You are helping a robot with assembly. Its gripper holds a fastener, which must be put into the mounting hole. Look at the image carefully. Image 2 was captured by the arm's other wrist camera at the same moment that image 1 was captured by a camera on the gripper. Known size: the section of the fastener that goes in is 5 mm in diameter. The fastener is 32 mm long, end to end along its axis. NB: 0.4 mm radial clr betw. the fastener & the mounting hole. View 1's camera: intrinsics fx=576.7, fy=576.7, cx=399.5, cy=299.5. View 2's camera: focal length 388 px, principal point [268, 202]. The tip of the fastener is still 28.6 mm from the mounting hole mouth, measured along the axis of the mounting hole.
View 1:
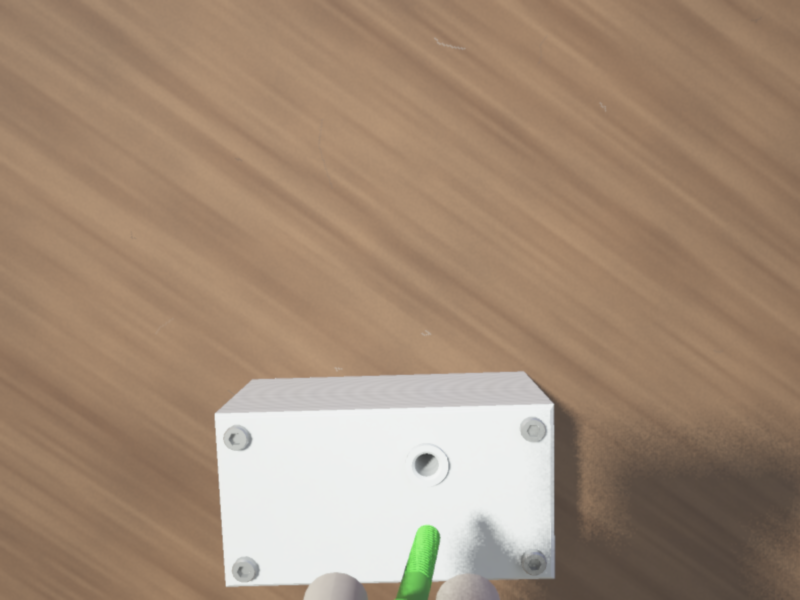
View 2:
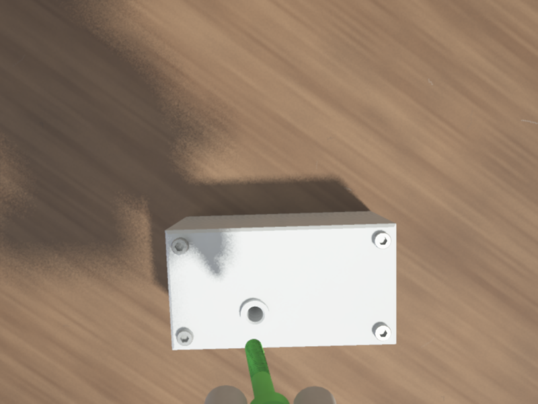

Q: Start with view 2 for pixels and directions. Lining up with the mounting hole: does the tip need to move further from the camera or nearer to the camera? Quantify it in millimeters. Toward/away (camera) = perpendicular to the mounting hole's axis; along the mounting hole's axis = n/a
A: Further, 2.4 mm
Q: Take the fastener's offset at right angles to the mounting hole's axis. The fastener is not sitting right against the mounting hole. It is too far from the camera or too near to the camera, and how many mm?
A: Too near to the camera, by 2.4 mm.
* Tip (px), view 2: [253, 346]
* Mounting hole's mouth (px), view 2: [254, 314]
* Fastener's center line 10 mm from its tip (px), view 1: [421, 563]
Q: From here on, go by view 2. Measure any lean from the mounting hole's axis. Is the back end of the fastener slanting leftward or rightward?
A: It slants rightward.
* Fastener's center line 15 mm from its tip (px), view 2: [260, 376]
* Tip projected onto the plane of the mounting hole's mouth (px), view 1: [423, 475]
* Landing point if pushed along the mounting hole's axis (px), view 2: [257, 308]
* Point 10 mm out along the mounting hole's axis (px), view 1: [428, 483]
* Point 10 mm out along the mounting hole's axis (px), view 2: [253, 326]
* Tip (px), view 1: [428, 536]
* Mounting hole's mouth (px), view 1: [426, 466]
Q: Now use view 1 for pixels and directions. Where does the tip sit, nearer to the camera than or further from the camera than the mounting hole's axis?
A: Further
